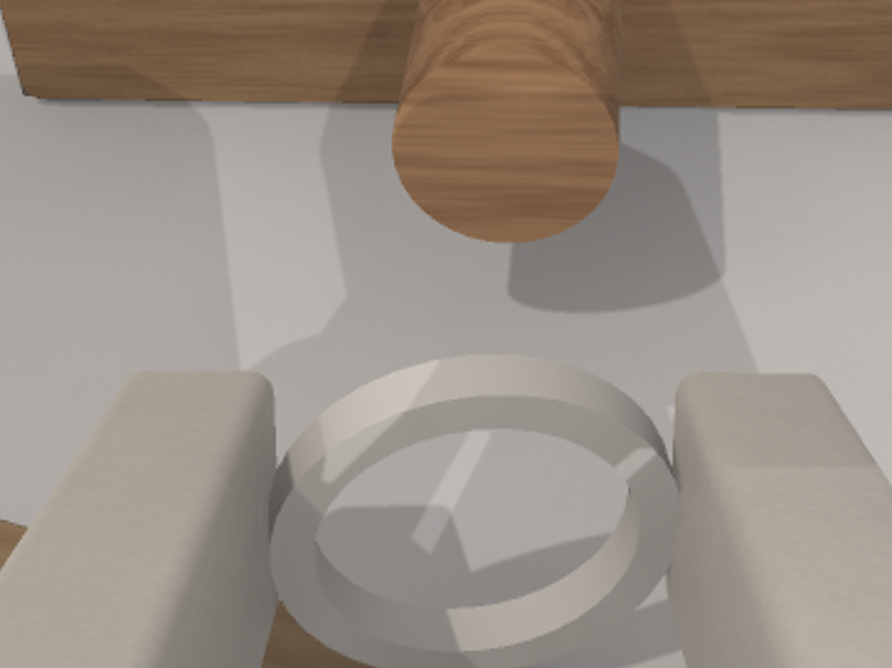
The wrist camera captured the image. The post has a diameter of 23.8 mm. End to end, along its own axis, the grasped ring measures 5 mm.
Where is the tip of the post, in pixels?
(504, 152)
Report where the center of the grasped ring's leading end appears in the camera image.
(470, 504)
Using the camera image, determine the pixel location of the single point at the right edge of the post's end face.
(617, 164)
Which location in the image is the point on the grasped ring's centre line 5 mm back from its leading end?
(477, 547)
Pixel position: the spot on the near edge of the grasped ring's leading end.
(487, 352)
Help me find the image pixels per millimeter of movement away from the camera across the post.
8.0
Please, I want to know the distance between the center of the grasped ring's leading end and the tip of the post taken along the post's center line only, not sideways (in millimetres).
45
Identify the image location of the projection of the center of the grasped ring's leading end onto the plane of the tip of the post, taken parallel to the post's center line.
(504, 200)
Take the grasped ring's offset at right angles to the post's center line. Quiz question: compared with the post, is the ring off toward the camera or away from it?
Away from it
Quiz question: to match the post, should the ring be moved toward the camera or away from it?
Toward it
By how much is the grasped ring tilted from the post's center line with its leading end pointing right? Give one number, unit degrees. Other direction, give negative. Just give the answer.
-12
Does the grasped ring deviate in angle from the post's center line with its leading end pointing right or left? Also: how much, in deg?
12 degrees left
